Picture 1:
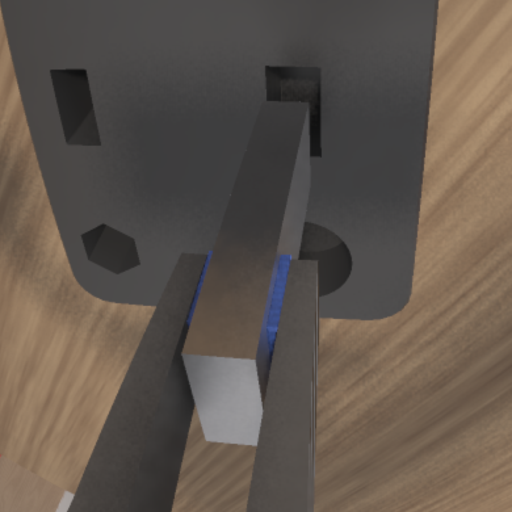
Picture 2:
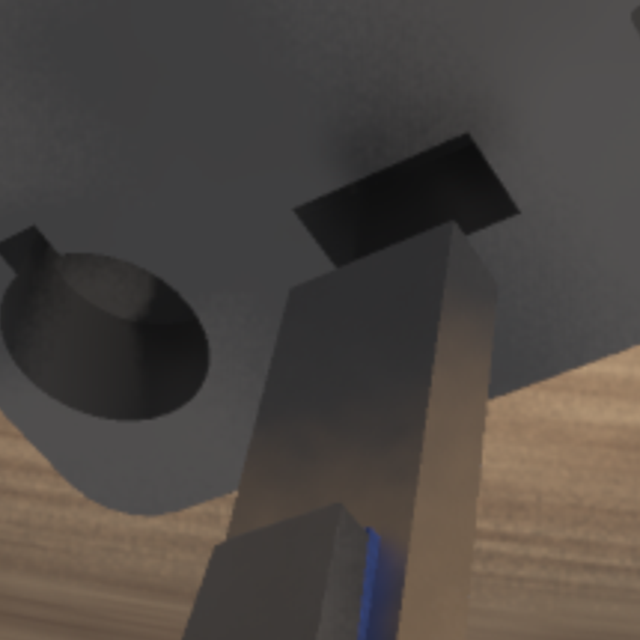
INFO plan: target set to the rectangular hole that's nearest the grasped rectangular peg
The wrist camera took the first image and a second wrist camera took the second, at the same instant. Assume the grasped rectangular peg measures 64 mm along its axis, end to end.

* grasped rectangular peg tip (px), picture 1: (287, 144)
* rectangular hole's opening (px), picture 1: (294, 113)
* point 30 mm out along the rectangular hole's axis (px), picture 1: (273, 193)
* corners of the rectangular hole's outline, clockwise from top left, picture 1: (264, 65), (320, 67), (321, 157), (269, 155)
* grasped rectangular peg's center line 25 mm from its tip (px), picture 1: (268, 221)
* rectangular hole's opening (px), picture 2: (405, 211)
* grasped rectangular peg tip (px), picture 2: (392, 286)
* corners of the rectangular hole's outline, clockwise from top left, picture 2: (291, 209), (468, 131), (521, 213), (348, 284)
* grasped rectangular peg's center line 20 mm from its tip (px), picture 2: (369, 419)
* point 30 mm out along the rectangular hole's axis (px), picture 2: (372, 394)
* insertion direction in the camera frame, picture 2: [0.04, -0.58, 0.81]
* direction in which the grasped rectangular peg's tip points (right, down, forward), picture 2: [0.04, -0.58, 0.81]
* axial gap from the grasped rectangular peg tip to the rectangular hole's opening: 13 mm
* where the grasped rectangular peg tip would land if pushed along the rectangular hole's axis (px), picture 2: (406, 213)
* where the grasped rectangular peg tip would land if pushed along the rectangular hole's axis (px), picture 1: (295, 113)

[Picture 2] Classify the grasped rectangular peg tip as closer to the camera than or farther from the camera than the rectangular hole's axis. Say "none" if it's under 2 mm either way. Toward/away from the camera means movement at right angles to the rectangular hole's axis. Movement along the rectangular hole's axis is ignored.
none

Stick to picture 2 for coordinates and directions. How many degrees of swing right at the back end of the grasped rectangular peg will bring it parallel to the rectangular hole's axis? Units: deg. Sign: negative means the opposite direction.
0.0

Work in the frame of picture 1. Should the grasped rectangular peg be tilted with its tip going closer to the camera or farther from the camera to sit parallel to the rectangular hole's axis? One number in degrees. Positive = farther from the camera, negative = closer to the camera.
0.0
